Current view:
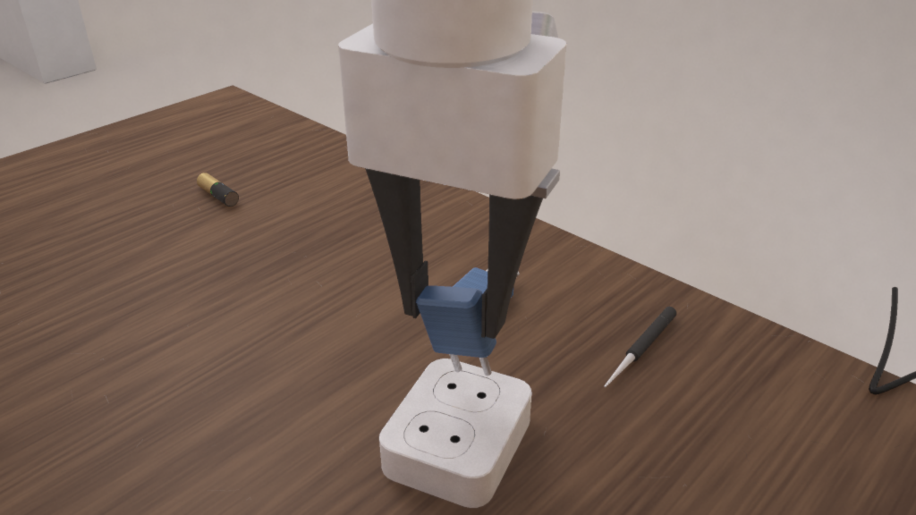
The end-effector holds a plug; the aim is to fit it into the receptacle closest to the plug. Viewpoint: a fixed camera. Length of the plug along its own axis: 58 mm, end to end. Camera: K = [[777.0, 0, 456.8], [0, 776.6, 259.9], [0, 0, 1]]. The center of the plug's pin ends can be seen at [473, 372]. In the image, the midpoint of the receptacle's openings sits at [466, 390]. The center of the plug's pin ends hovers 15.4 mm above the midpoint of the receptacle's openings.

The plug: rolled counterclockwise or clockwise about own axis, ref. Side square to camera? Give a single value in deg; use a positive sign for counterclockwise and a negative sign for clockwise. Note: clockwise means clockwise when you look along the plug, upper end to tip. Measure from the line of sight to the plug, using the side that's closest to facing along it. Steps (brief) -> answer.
Across its tip, its midline runs from [455, 369] to [491, 374]
Square to the camera, that would run from [454, 378] to [492, 365]
So it's rolled about 35° clockwise
Final answer: -35
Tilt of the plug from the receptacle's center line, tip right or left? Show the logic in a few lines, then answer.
Tip at [473, 372]
50 mm back along its center line: [451, 305]
If it were straight, that would be at [474, 302]
The difference has a component of 22.6 px left
At about 1.85 px/mm, that's 22.6 / 1.85 = 12.2 mm
Its upper end leans asin(12.2 / 50) = 14° that way, so its tip points right
Final answer: right
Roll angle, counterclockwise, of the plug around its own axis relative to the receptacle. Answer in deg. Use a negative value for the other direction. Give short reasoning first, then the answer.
Across its tip, its midline runs from [455, 369] to [491, 374]
Matched to the receptacle, that would run from [455, 369] to [491, 374]
So it's rolled about 0°
Final answer: 0
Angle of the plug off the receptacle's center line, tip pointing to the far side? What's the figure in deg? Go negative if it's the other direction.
1
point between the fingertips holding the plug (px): [454, 319]
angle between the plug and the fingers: 14°
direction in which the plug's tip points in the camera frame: [0.25, 0.80, 0.54]
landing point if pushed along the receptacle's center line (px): [473, 391]
